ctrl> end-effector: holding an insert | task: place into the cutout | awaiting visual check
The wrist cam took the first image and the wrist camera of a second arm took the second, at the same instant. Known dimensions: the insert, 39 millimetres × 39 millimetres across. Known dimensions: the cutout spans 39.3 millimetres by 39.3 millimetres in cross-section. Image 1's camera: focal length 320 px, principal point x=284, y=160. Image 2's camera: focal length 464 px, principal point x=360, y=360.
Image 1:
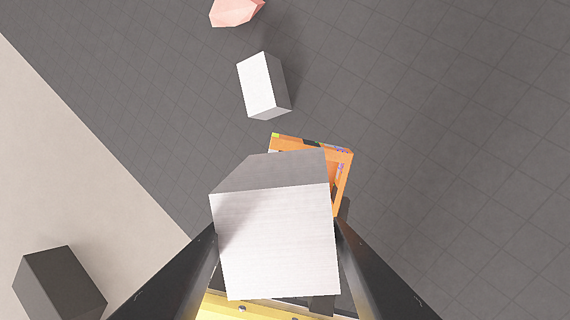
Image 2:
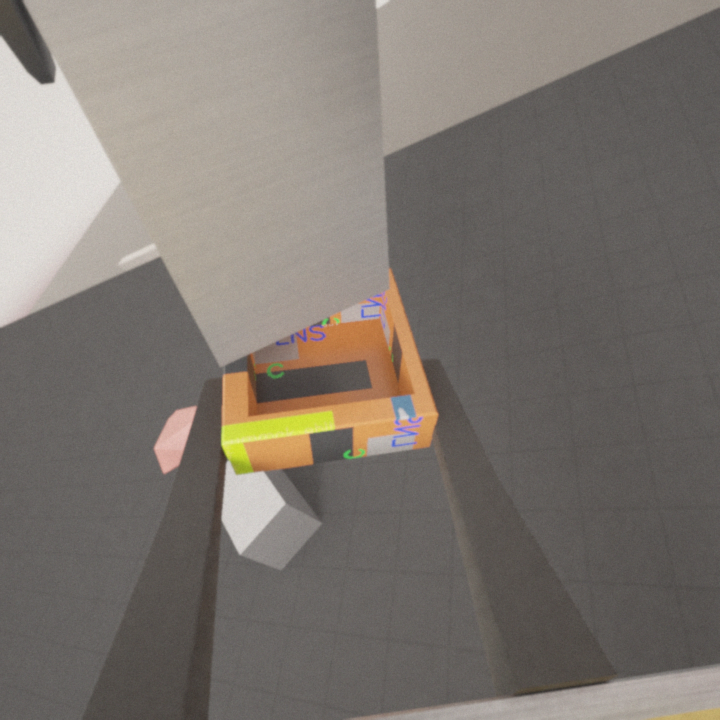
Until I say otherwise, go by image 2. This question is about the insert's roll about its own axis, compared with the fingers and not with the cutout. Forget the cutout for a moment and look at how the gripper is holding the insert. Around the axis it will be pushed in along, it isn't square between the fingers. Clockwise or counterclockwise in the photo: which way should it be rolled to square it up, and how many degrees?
clockwise, 8.8 degrees

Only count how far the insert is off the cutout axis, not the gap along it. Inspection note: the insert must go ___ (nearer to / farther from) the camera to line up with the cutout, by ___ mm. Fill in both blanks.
Nearer to, 5.4 mm

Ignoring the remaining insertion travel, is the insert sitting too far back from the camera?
Yes.

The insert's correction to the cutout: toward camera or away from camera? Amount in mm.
Toward camera, 5.4 mm.

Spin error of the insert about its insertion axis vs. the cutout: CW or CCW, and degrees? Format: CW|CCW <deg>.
CCW 19.5

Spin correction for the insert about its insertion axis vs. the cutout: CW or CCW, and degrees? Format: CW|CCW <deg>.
CW 19.5

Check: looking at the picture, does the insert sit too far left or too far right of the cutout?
Too far left

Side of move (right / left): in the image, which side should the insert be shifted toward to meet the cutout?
Right

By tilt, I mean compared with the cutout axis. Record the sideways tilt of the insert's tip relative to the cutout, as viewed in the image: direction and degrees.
Right, 5.6°

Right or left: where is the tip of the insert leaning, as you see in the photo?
right
